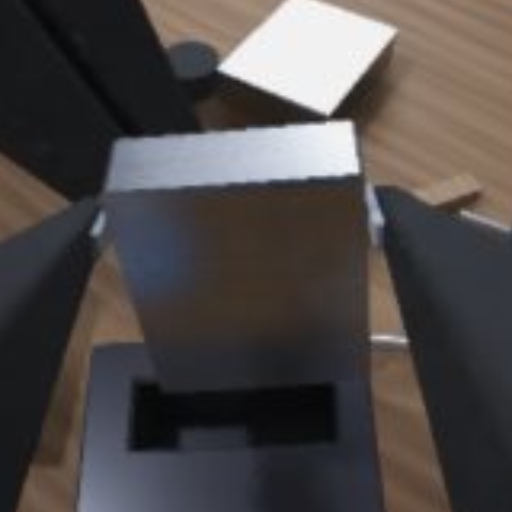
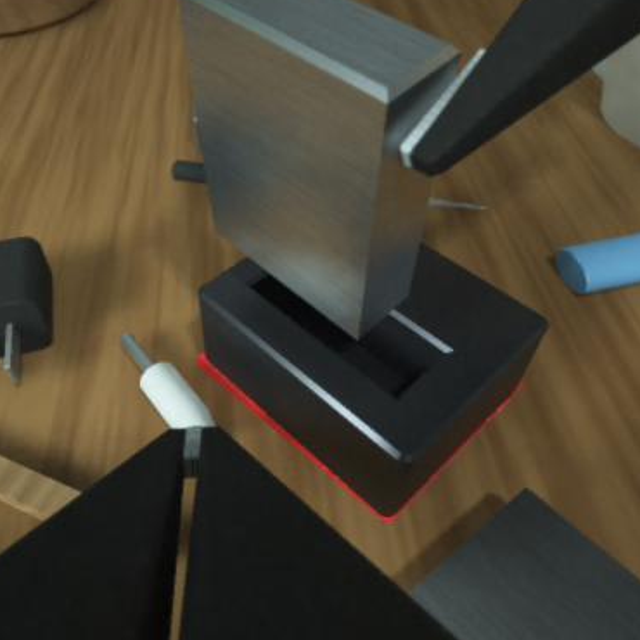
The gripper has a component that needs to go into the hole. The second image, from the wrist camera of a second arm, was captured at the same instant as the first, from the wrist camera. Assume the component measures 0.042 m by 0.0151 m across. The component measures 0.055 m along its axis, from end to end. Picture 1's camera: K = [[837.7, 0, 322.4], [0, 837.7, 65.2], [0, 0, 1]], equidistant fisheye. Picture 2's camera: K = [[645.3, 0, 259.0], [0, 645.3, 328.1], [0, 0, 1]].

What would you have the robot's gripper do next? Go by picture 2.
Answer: Tilt the component's tail end 2° right and 5° away from the camera, pivoting on its leading end. Move the component 9.3 mm right and 1.3 mm toward the camera. Then slide it straight in.
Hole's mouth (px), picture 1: [233, 411]
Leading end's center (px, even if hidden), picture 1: [265, 360]
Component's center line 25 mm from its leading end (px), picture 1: [251, 281]
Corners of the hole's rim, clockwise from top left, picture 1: [135, 380], [332, 372], [338, 440], [130, 448]
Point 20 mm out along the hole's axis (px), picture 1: [222, 365]
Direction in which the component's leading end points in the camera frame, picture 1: [0.05, 0.83, 0.56]
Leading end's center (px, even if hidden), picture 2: [306, 265]
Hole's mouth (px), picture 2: [344, 315]
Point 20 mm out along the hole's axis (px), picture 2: [353, 250]
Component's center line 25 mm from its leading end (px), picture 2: [307, 174]
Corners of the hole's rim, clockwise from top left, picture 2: [250, 283], [301, 249], [447, 350], [396, 395]
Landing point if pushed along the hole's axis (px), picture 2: [303, 306]
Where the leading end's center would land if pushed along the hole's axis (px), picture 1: [270, 390]

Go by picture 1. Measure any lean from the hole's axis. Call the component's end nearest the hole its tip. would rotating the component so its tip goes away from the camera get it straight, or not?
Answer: yes

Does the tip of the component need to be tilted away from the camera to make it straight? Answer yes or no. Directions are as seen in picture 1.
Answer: yes
